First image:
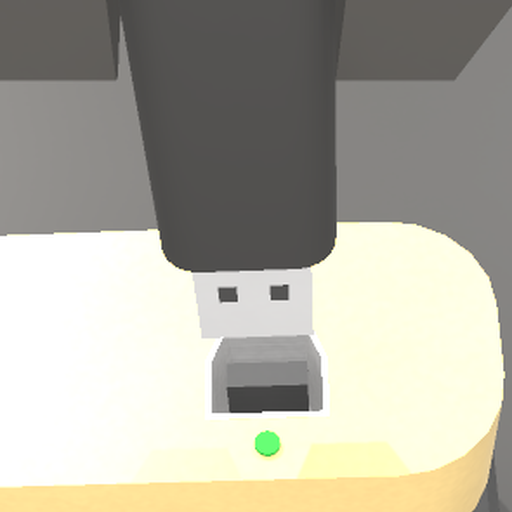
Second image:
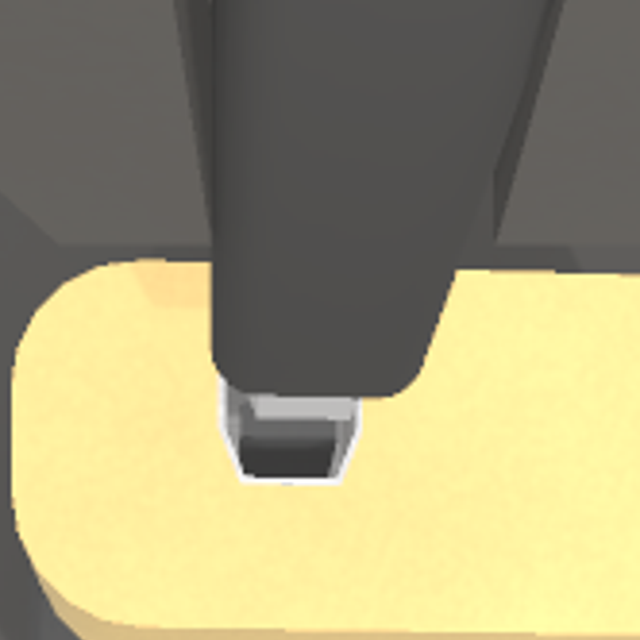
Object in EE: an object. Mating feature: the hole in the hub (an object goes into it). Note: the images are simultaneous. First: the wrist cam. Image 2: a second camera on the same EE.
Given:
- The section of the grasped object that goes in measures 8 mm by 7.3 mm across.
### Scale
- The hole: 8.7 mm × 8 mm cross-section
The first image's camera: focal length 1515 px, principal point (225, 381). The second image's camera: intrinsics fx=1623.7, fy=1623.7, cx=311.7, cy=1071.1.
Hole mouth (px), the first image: (266, 368)
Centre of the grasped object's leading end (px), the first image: (257, 296)
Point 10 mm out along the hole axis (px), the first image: (260, 297)
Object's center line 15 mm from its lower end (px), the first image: (245, 164)
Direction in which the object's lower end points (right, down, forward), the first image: [0.07, 0.51, 0.86]
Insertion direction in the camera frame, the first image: [0.06, 0.51, 0.86]
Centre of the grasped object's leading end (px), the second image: (303, 357)
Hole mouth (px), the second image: (290, 416)
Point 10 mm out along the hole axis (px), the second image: (299, 360)
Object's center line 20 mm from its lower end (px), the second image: (329, 201)
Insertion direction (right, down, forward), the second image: [-0.06, -0.06, 1.00]
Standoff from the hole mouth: 10 mm
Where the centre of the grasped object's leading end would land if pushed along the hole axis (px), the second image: (294, 415)
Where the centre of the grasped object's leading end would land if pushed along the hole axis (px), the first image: (263, 369)
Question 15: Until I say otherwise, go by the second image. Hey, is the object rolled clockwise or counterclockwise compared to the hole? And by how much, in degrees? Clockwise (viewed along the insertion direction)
0°
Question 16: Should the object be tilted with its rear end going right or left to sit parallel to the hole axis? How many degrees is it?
0°
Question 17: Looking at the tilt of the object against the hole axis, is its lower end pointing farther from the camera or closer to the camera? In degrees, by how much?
0°
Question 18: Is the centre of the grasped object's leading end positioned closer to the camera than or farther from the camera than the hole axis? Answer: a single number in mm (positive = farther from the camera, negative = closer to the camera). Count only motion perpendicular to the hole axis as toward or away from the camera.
0
